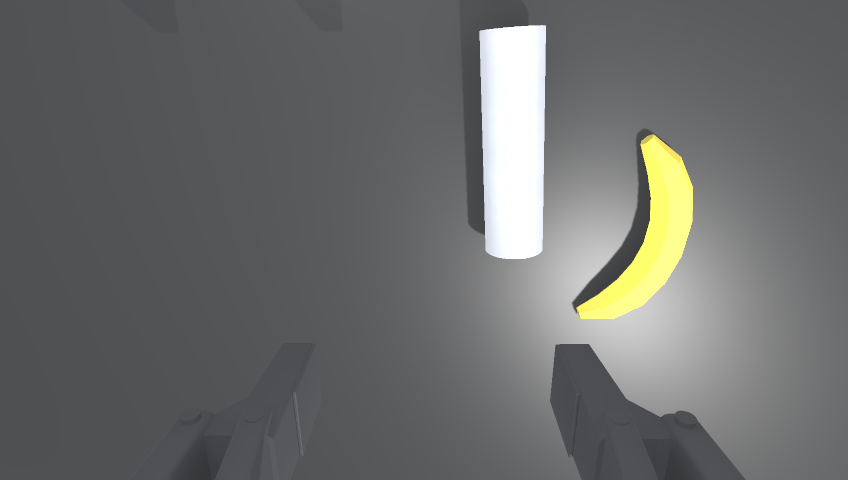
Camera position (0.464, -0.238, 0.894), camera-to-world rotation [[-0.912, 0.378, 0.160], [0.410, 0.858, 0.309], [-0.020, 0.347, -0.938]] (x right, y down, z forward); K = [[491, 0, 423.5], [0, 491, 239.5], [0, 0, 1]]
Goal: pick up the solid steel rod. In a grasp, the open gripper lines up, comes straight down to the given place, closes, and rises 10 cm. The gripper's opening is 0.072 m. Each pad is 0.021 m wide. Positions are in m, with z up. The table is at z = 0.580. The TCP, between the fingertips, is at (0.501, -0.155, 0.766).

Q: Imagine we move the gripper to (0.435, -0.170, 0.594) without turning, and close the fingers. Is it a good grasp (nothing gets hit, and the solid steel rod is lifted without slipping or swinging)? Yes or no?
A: Yes
